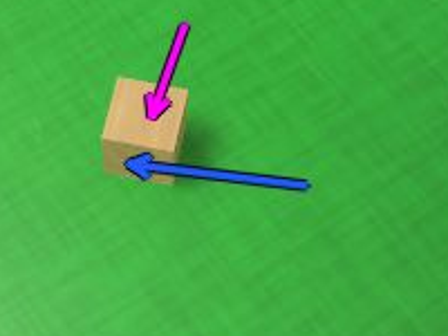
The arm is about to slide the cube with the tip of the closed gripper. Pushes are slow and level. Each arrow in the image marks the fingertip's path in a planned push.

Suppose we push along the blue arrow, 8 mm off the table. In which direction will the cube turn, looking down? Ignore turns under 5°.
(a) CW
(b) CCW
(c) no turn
a
